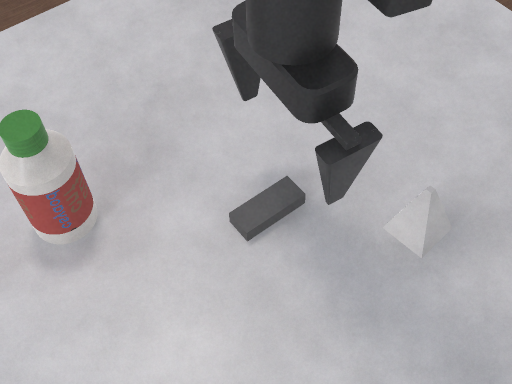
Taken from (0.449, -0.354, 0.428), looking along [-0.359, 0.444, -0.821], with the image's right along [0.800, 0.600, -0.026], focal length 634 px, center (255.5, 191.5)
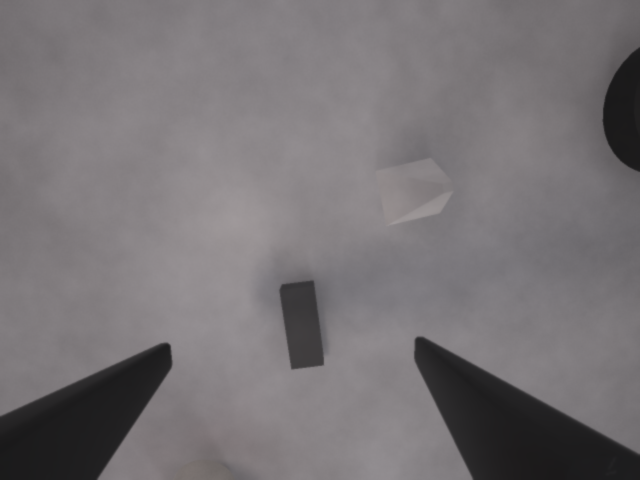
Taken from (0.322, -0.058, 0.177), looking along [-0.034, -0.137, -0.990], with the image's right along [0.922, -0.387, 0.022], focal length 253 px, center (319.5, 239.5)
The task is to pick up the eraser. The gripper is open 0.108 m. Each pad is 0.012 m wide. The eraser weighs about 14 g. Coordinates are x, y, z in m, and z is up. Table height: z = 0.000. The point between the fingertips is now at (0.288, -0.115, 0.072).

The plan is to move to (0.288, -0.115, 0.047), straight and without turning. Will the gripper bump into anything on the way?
No.
